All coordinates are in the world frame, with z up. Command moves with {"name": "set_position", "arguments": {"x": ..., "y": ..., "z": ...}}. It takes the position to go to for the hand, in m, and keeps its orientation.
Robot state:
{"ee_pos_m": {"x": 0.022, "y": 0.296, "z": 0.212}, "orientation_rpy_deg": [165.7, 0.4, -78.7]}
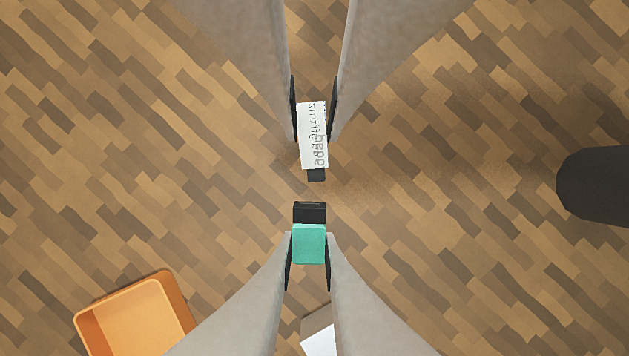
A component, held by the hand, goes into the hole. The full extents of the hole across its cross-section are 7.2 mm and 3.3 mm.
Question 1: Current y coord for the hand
0.296 m
